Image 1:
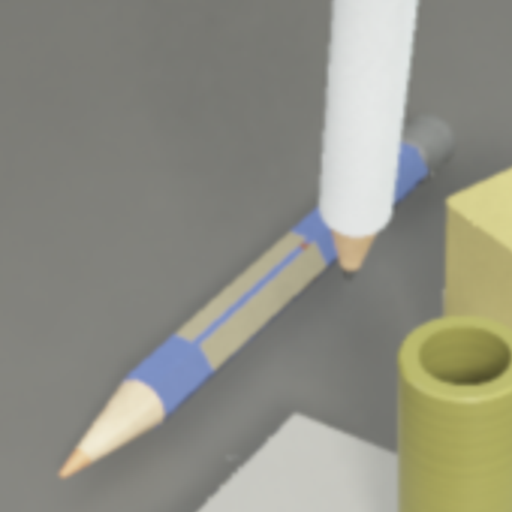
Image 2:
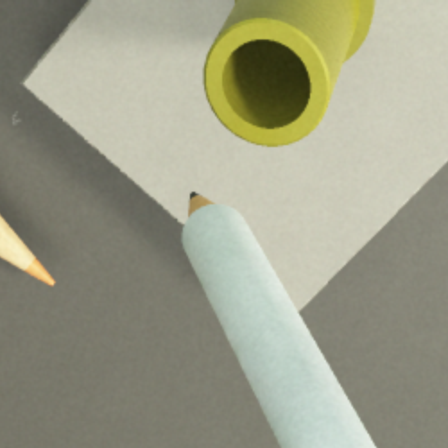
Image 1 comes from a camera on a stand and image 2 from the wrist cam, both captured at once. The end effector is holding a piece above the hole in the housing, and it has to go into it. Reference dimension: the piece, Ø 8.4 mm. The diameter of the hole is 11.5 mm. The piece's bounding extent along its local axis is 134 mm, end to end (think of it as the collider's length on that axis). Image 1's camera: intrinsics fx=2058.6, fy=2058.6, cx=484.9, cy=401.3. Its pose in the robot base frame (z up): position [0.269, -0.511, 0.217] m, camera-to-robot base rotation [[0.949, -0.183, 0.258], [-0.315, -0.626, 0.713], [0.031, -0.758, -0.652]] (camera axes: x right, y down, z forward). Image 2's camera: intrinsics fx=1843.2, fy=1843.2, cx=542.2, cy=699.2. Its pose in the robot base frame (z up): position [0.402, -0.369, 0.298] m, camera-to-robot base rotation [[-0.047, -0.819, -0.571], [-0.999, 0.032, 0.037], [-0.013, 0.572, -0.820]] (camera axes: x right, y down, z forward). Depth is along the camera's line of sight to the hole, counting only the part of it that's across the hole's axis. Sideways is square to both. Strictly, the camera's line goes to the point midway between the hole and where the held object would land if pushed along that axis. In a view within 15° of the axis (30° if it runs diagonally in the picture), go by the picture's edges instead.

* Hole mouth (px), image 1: (465, 355)
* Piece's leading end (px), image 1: (348, 278)
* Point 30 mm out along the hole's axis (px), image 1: (471, 150)
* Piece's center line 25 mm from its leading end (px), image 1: (360, 156)
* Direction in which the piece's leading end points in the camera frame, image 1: [-0.11, 0.50, 0.86]
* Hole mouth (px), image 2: (266, 84)
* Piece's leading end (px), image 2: (193, 194)
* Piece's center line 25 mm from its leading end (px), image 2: (230, 265)
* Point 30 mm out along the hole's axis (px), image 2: (231, 161)
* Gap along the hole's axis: 6.8 mm
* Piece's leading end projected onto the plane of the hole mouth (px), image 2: (201, 177)
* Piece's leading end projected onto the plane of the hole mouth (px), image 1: (349, 322)

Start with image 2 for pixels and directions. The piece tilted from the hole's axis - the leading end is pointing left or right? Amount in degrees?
17° left

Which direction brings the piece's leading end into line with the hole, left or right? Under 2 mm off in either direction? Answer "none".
Right

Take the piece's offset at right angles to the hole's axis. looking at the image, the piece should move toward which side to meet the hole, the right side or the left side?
the right side

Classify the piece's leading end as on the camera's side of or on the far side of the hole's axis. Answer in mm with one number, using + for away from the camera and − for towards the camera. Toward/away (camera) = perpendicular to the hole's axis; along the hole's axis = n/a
15.5

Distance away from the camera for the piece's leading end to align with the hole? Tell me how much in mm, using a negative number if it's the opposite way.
-15.5

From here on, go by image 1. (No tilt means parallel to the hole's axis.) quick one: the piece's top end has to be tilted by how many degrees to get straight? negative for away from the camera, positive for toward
-19°

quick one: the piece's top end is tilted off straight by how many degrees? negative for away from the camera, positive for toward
+19°
